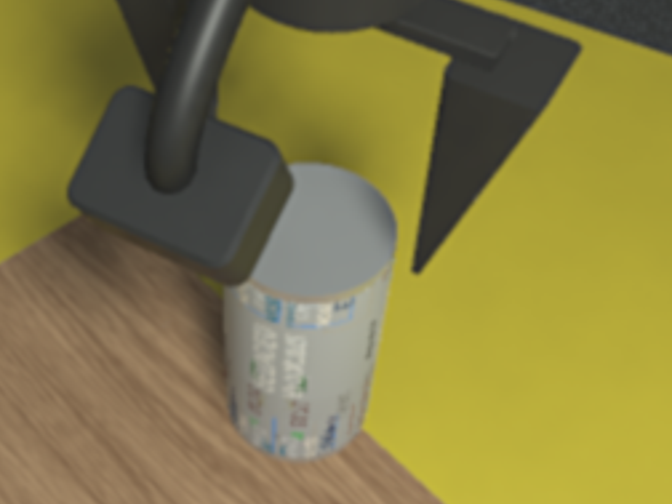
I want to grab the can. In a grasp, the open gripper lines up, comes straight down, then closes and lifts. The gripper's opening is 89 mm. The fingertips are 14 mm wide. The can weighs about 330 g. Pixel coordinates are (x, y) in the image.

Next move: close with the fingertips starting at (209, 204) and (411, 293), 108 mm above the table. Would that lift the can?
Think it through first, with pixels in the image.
Way in: clear.
The fingers overlap it by 14 mm from their tips.
Width at the pads: 65 mm
Once gripped, the pads press on it head-on.
Weight: about 330 g
Center of mass: (302, 323), 1 mm horizontally from the middle of where it's gripped
The pads can hold that.
Answer: Yes.
